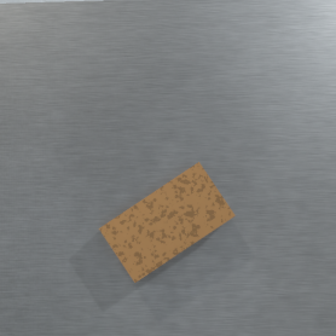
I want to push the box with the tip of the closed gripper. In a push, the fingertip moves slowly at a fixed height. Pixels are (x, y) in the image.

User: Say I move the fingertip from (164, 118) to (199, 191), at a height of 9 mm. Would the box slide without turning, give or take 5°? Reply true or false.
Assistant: false
